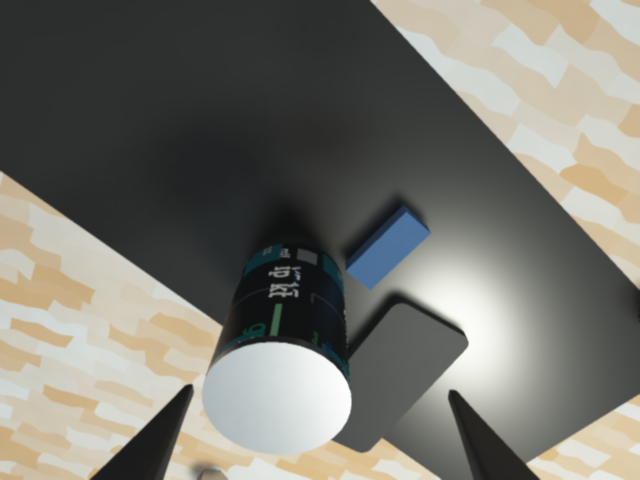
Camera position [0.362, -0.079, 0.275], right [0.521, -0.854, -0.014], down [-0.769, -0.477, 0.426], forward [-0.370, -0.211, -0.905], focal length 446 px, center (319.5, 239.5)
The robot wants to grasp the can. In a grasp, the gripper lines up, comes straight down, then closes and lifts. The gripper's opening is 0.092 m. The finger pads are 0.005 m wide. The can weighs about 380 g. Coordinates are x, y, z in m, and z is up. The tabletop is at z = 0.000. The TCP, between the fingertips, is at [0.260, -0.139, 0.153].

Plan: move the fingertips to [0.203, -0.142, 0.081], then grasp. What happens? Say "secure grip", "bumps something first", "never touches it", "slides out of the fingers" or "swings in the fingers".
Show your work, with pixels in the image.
Open fingertips: [191, 363] and [356, 367]
Their height above the table: 0.081 m
Way in: clear.
The fingers overlap it by 0.029 m from their tips.
Width at the pads: 0.073 m
Once gripped, the pads press on it head-on.
Weight: about 380 g
Center of mass: [285, 334], 0.002 m horizontally from the middle of where it's gripped
The pads can hold that.
Answer: secure grip

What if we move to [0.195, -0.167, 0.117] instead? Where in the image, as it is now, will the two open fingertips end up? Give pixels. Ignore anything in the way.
[209, 442] and [393, 446]

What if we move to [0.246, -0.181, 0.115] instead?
[283, 385] and [479, 389]

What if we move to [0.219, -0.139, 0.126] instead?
[171, 404] and [376, 408]

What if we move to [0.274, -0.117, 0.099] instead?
[193, 261] and [399, 264]
